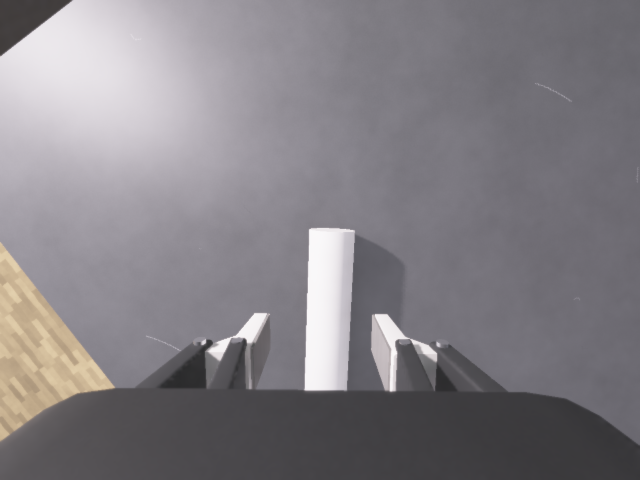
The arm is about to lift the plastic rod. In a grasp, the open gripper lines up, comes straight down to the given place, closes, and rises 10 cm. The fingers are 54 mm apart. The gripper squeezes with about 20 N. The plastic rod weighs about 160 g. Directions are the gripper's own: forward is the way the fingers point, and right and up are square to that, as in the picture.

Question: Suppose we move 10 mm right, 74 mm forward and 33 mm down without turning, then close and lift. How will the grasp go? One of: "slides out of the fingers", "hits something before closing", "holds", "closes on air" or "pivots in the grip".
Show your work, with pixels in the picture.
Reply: Open fingertips: (299, 329) and (366, 329)
Their height above the table: 19 mm
Way in: clear.
The fingers overlap it by 16 mm from their tips.
Width at the pads: 34 mm
Once gripped, the pads press on it about 5° from head-on.
Weight: about 160 g
Center of mass: (327, 340), 10 mm horizontally from the middle of where it's gripped
The pads can hold that.
Answer: holds
